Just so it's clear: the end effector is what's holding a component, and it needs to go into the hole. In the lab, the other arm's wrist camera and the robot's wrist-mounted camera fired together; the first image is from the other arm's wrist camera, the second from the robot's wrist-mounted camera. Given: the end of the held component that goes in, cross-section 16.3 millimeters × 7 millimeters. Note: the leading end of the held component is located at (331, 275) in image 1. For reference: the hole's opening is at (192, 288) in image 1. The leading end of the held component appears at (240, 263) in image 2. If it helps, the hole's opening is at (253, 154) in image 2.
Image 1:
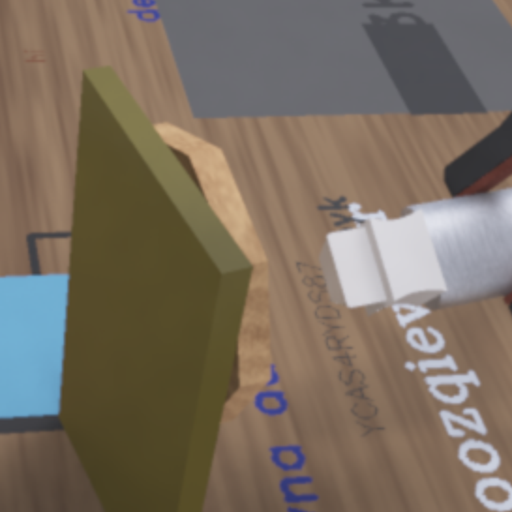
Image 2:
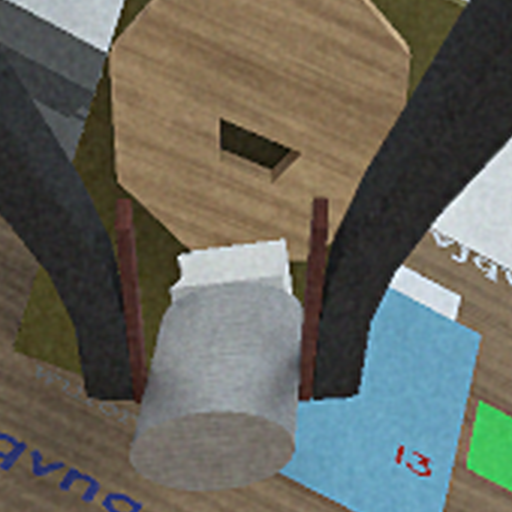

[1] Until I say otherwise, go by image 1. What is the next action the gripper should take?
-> Swing the component's tail end 2.4° up in the image and 2.9° farther from the camera, pivoting on its leading end. Turn it 31.5° clockwise, as seen from its tail end. Move the component 3.9 mm up in the image and 4.7 mm closer to the camera. Then slide it straight in.
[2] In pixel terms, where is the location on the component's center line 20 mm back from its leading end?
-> (414, 259)
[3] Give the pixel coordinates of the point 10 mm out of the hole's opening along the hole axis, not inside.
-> (237, 278)
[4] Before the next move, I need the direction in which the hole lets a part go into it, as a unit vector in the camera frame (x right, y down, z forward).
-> [-0.92, 0.21, -0.33]
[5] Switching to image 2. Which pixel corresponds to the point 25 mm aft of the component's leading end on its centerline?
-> (230, 331)
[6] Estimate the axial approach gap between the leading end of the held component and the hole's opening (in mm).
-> 33.3
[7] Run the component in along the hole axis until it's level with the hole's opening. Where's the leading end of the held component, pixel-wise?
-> (242, 184)
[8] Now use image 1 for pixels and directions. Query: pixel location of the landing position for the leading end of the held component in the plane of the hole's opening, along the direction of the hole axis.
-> (188, 309)
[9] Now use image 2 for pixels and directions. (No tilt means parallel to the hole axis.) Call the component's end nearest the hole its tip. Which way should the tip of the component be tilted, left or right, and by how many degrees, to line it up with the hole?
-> Left, 3.3 degrees
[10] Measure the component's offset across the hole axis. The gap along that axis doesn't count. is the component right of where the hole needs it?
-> no
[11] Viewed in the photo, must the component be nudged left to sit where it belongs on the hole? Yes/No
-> No
